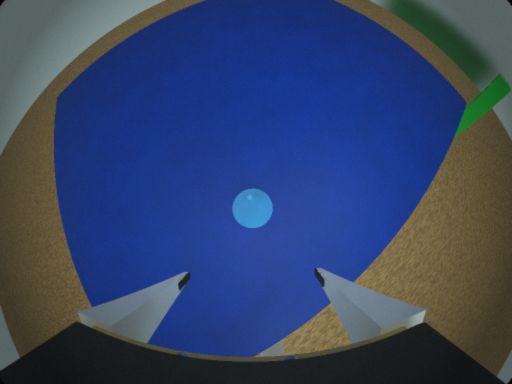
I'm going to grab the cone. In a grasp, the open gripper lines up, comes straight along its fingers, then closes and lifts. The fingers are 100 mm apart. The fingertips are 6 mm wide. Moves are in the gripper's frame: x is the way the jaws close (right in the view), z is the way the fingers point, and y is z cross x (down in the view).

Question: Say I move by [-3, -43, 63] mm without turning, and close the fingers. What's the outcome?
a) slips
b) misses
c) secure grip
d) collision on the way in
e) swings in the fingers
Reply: a
